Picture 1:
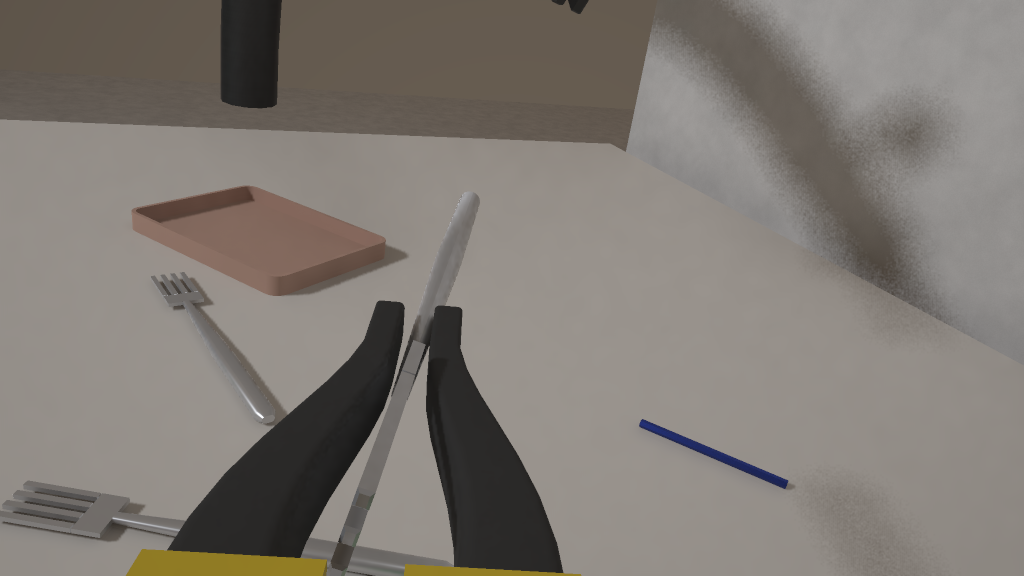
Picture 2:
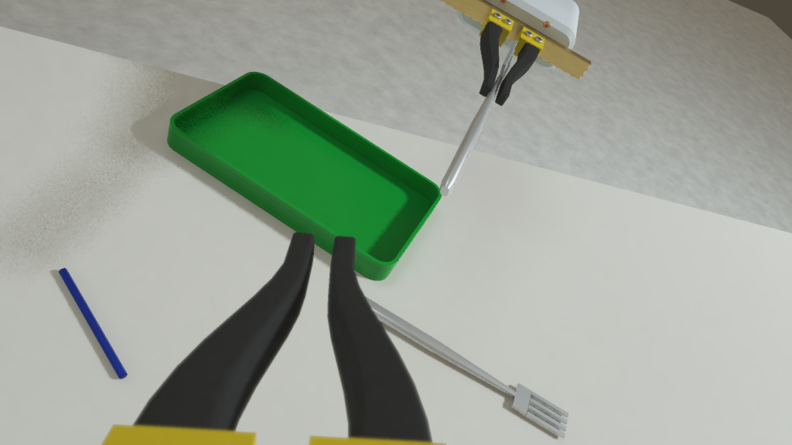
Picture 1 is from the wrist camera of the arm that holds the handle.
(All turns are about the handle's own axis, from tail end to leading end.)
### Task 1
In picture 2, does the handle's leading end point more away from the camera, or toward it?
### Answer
Toward

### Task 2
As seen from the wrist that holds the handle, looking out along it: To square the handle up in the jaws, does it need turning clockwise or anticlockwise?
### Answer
Anticlockwise
